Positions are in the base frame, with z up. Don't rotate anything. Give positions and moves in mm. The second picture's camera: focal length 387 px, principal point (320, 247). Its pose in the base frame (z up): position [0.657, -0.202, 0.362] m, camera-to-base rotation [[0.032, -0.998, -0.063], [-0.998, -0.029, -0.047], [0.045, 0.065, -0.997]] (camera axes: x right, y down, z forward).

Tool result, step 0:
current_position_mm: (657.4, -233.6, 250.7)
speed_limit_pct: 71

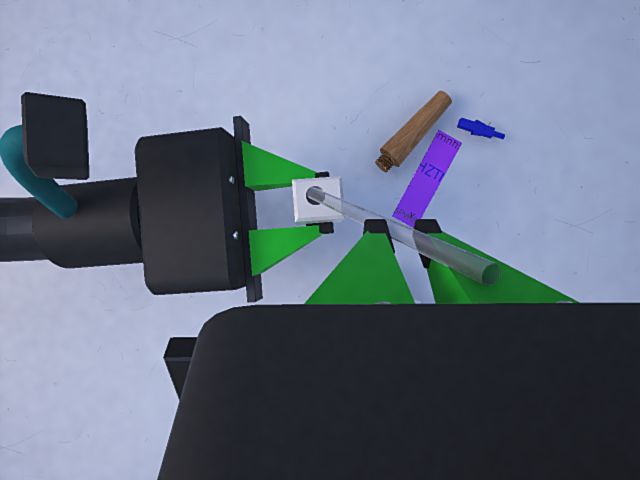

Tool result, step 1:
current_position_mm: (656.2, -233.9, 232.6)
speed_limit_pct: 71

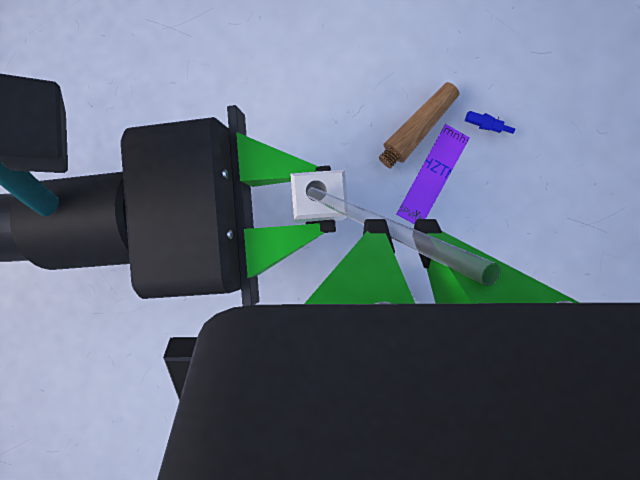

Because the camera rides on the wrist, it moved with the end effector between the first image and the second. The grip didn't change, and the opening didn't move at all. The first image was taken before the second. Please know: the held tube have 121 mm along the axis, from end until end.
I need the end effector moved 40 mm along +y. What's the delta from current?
(0.0, 40.0, 0.0)
